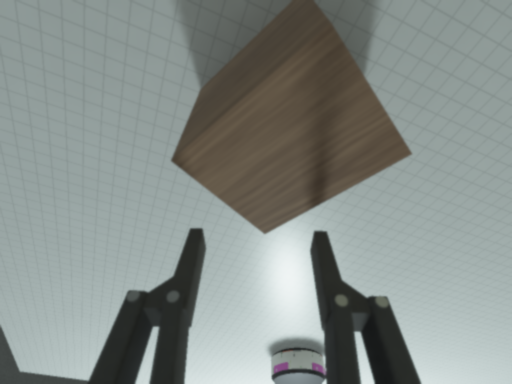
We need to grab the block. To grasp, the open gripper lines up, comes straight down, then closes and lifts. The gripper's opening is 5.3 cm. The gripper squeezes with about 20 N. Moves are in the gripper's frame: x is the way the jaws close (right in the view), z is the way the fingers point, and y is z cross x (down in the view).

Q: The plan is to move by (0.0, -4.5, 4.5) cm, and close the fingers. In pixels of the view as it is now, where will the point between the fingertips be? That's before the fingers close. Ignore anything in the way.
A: (261, 114)

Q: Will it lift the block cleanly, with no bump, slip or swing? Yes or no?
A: No
